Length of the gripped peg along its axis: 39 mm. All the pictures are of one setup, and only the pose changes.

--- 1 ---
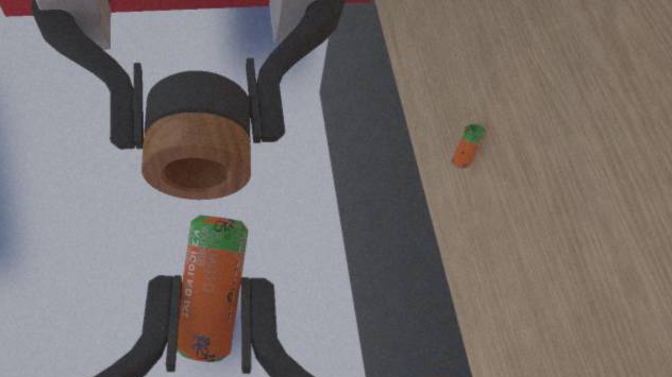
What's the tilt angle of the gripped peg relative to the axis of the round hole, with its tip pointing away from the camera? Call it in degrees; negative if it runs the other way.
-21
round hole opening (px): (196,176)

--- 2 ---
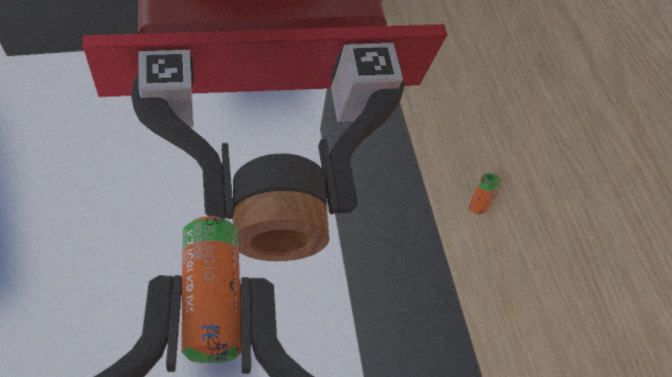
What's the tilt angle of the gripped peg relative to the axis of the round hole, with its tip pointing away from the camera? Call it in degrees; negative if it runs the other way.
-1
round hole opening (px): (280,243)

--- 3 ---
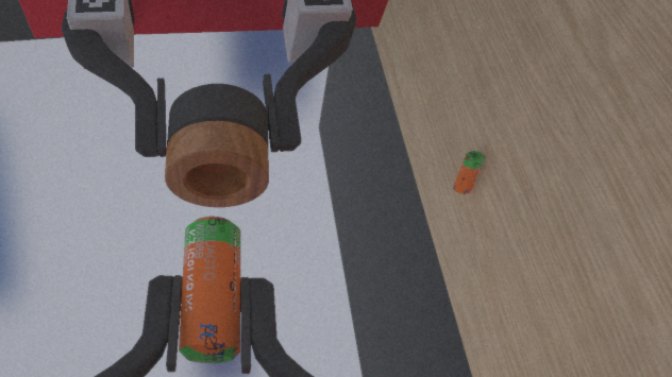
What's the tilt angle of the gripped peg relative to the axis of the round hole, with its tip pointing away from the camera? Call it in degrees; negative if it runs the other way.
0
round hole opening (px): (216,182)

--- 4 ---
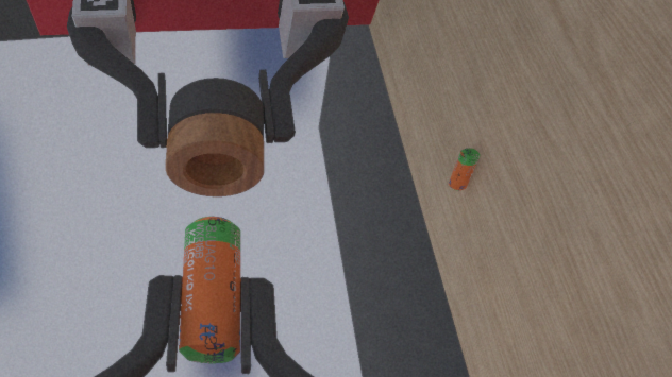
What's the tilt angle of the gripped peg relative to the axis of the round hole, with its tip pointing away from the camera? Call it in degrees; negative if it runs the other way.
0
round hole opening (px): (214,172)

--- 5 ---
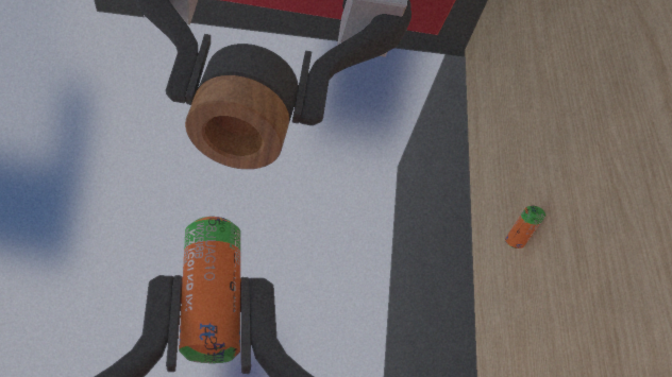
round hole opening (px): (232,138)

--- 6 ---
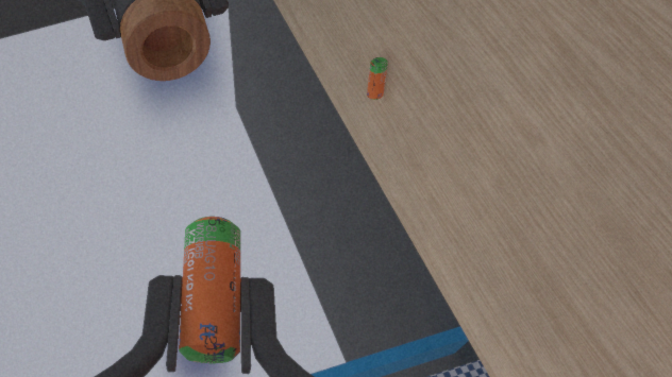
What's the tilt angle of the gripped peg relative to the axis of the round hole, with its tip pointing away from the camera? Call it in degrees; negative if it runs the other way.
2
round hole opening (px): (168,49)

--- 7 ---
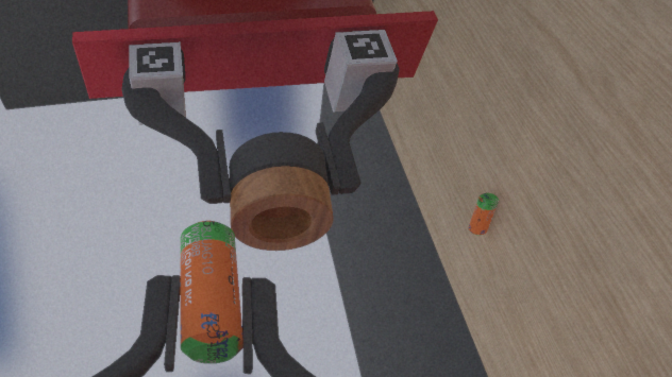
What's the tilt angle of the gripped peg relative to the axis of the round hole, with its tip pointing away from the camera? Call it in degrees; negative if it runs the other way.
6
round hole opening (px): (281,225)
